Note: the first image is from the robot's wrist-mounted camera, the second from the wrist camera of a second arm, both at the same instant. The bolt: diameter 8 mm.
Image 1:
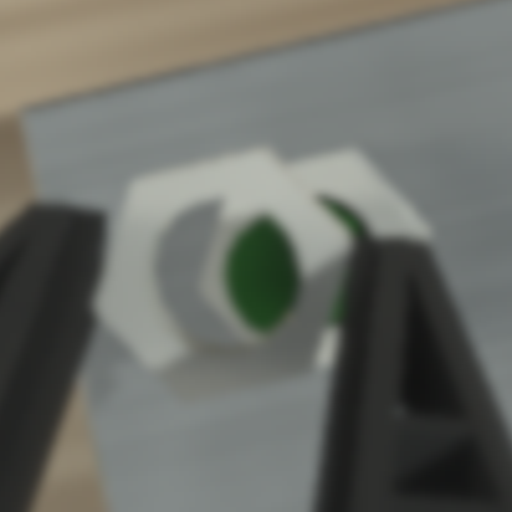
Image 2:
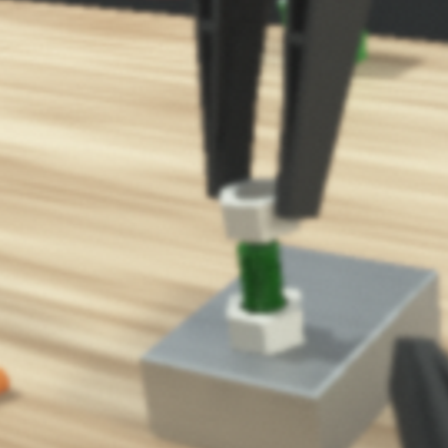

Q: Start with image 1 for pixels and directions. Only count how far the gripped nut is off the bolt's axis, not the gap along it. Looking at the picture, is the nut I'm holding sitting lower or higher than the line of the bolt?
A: higher

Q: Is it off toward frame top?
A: Yes

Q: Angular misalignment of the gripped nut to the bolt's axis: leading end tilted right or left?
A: Left

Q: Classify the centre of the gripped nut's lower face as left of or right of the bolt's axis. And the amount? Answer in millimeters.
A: Left, 2.8 mm

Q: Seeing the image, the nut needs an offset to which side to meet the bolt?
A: The right

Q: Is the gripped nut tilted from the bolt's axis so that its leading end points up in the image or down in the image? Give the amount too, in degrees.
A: Up, 0.3 deg
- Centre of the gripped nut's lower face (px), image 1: (230, 268)
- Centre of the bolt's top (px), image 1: (286, 275)
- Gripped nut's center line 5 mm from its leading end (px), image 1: (225, 274)
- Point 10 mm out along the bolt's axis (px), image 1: (263, 286)
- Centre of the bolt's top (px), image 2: (257, 244)
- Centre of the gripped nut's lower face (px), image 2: (264, 227)
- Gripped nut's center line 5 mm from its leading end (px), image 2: (259, 200)
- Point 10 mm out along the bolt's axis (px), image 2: (252, 192)
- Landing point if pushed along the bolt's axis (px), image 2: (266, 249)
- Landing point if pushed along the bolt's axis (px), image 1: (240, 264)

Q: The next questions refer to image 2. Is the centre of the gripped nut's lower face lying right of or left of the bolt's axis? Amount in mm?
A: Right, 1.4 mm

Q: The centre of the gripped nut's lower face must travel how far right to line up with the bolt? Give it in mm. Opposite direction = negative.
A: -1.4
